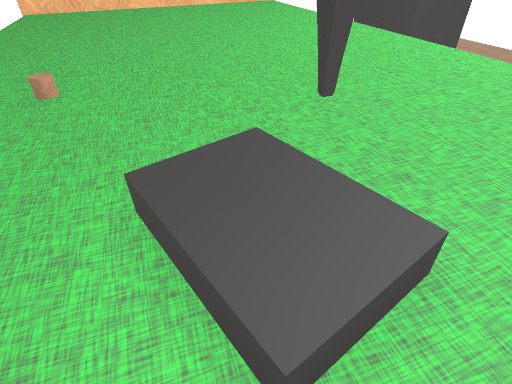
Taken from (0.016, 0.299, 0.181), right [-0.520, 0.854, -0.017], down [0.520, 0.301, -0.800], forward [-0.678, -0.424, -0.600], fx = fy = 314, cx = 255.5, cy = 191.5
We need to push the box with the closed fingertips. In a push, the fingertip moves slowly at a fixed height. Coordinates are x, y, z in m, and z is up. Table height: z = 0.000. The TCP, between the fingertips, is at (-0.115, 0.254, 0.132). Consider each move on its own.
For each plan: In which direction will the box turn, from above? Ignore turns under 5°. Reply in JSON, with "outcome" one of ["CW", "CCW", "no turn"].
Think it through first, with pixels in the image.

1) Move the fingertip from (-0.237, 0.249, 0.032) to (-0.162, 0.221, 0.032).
Center of mass: (265, 220)
Path: (357, 161) to (292, 195)
Looking along the push, its line passes 0.002 m left of the center of mass.
That leaves almost no lever to turn it.
Answer: {"outcome": "no turn"}

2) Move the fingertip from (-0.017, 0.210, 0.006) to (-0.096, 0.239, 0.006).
Center of mass: (265, 220)
Path: (149, 373) to (271, 289)
Looking along the push, its line passes 0.043 m right of the center of mass.
Pushing on the right turns it counterclockwise.
Answer: {"outcome": "CCW"}

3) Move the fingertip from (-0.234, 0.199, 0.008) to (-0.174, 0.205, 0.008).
Center of mass: (265, 220)
Path: (303, 170) to (280, 204)
Looking along the push, its line passes 0.002 m right of the center of mass.
That leaves almost no lever to turn it.
Answer: {"outcome": "no turn"}

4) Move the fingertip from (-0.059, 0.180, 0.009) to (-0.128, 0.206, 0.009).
Center of mass: (265, 220)
Path: (163, 287) to (253, 237)
The line of the push goes through the center of mass.
That leaves almost no lever to turn it.
Answer: {"outcome": "no turn"}

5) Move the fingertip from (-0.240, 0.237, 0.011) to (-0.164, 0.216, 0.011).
Center of mass: (265, 220)
Path: (342, 175) to (287, 212)
Looking along the push, its line passes 0.001 m right of the center of mass.
That leaves almost no lever to turn it.
Answer: {"outcome": "no turn"}

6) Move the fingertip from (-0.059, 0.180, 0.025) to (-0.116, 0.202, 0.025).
Center of mass: (265, 220)
Path: (157, 273) to (239, 229)
The line of the push goes through the center of mass.
That leaves almost no lever to turn it.
Answer: {"outcome": "no turn"}
